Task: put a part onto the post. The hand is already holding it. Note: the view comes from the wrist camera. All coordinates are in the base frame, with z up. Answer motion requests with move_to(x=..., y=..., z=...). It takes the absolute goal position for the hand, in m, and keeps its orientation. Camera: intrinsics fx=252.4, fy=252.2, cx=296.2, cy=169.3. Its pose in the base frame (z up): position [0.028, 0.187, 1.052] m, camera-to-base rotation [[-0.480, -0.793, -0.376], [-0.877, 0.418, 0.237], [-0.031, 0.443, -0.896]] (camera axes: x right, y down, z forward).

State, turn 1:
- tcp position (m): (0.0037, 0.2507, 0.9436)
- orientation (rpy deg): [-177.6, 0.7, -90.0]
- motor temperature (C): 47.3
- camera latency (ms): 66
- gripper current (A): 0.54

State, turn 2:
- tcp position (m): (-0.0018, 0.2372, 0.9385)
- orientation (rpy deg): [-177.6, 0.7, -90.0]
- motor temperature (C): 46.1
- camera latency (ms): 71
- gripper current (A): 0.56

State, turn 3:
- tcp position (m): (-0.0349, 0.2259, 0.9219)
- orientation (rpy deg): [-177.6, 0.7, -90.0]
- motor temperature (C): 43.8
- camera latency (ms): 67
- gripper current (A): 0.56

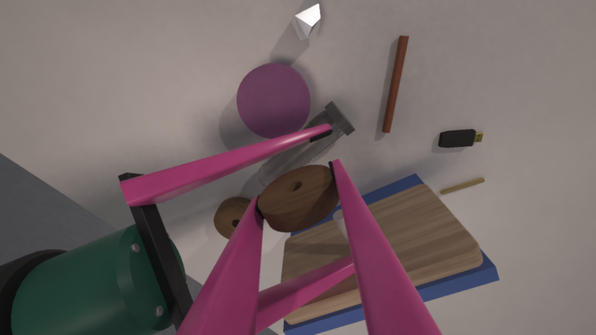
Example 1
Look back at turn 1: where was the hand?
(0.0037, 0.2507, 0.9436)

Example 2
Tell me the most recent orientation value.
[-177.6, 0.7, -90.0]

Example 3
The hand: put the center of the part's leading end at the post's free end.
move_to(x=-0.0559, y=0.2113, z=0.9150)

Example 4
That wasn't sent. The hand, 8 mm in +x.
move_to(x=-0.0269, y=0.2259, z=0.9219)
